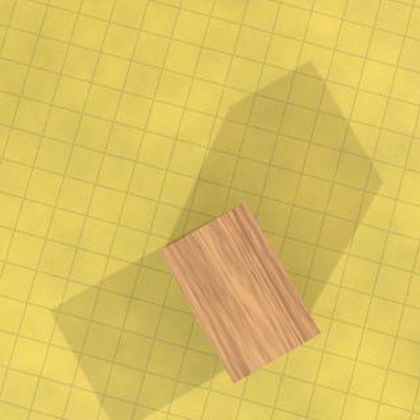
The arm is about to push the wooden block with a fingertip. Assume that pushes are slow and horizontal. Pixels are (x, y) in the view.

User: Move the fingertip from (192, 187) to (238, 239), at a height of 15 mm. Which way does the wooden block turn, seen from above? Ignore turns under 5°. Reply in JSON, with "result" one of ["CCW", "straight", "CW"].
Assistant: {"result": "CW"}
